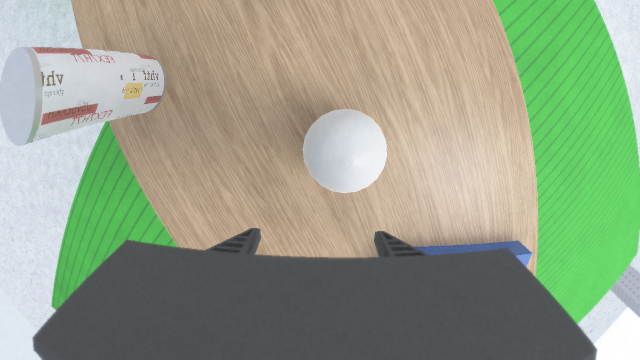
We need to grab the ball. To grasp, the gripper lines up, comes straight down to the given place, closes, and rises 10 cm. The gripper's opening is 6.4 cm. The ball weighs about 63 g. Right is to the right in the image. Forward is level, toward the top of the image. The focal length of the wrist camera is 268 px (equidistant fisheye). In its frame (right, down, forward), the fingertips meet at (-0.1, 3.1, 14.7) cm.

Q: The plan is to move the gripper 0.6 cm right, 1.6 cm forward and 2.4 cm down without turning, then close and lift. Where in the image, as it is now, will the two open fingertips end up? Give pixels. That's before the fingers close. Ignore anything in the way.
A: (276, 191) and (379, 193)

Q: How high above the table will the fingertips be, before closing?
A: 5.9 cm

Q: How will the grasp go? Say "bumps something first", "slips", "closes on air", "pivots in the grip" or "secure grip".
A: closes on air
